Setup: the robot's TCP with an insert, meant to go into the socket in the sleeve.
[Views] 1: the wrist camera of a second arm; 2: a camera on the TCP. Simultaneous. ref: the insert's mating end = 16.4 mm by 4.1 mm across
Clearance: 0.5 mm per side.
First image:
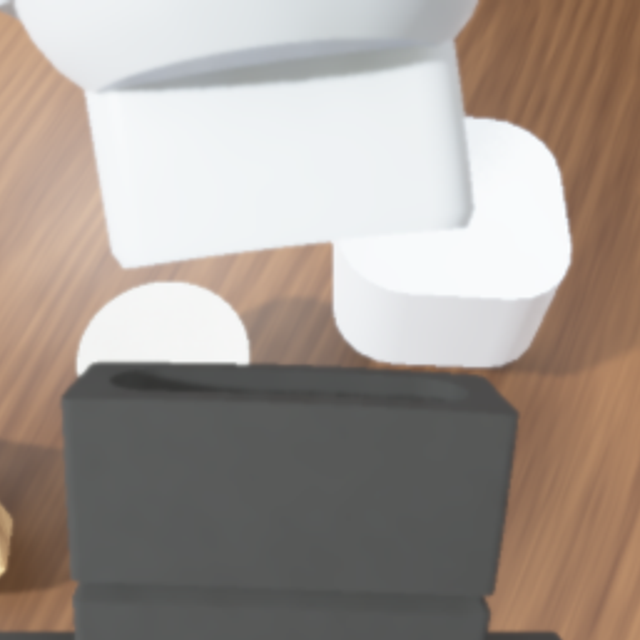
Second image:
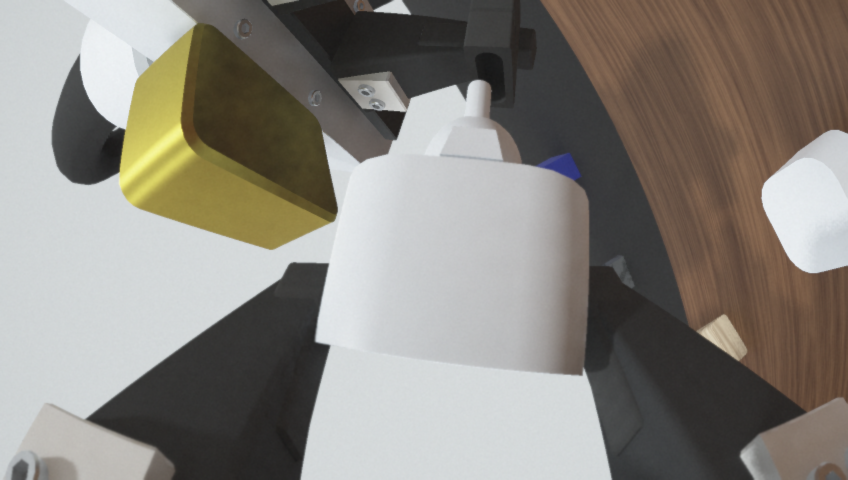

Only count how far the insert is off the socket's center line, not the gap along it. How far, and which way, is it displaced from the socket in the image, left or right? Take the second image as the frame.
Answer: 2 mm left
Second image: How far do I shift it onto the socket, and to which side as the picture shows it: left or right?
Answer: 2 mm to the right
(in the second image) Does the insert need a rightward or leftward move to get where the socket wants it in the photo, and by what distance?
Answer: Rightward, 2 mm
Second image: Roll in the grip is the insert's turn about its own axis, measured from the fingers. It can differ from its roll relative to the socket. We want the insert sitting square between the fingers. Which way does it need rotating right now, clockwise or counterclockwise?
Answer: It needs rotating clockwise, by 5°.
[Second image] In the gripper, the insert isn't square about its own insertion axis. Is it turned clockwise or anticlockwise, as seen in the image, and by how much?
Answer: anticlockwise, 5°
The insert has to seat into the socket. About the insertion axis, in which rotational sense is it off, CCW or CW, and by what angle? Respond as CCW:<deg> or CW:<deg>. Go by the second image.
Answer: CW:7
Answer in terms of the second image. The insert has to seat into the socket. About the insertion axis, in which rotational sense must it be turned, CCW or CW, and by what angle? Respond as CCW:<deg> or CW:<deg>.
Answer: CCW:7
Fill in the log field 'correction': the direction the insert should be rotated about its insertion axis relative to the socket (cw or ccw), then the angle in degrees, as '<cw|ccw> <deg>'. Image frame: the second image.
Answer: ccw 7
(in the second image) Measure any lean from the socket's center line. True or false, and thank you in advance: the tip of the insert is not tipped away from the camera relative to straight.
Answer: False
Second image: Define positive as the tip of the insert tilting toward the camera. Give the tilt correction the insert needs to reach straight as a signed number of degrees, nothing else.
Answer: 9
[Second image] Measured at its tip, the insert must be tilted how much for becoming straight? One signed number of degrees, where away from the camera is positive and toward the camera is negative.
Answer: -9°
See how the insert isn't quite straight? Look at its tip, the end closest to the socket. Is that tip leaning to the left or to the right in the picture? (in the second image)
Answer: Left
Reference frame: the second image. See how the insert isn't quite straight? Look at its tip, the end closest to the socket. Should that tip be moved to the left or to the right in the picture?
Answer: Right
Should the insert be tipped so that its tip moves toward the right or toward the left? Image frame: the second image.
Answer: Its tip should move toward the right.
